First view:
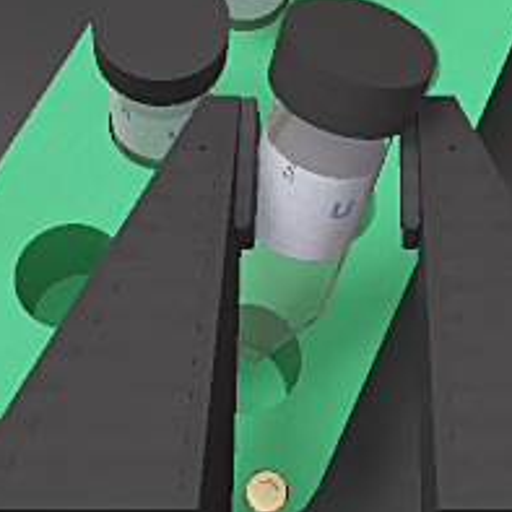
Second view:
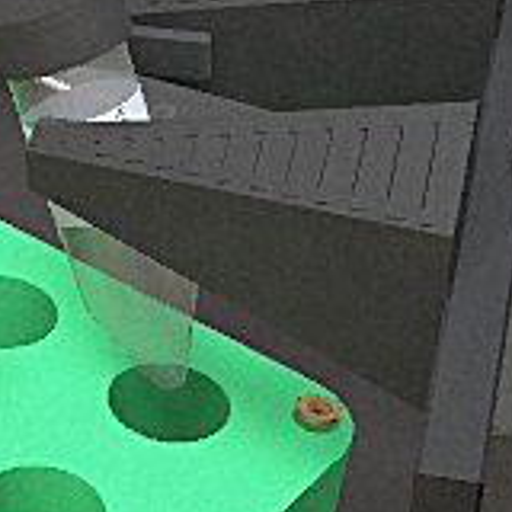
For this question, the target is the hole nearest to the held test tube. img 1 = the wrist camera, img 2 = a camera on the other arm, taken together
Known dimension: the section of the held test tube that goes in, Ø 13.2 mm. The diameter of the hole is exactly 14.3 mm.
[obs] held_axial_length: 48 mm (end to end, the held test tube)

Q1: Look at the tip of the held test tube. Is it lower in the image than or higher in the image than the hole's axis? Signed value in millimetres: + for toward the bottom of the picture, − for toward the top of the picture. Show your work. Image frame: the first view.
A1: Tip at (250, 352), hole at (246, 358)
Gap along the axis ≈ 2.5 mm
Pushed straight in, it lands at (249, 357)
Its miss has a component of 0.6 px toward the top of the picture
Scale that way ≈ 7.72 px/mm
Offset = 0.6 / 7.72 = 0.1 mm
Final answer: -0.1

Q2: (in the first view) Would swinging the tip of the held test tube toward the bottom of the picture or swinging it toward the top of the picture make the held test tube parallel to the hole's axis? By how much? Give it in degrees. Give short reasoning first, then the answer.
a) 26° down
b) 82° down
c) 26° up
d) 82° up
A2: Tip at (250, 352)
30 mm back along its center line: (313, 173)
If it were straight, that would be at (271, 277)
The difference has a component of 117.8 px toward the top of the picture
At about 8.94 px/mm, that's 117.8 / 8.94 = 13.2 mm
Its tail end leans asin(13.2 / 30) = 26° that way, so its tip points toward the bottom of the picture
Final answer: c
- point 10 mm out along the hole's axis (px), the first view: (251, 337)
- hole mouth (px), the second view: (168, 402)
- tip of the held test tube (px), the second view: (171, 382)
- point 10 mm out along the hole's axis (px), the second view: (180, 334)
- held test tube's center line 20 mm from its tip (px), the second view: (120, 227)
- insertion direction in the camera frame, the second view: [-0.04, 0.77, 0.64]
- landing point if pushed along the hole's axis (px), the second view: (168, 399)
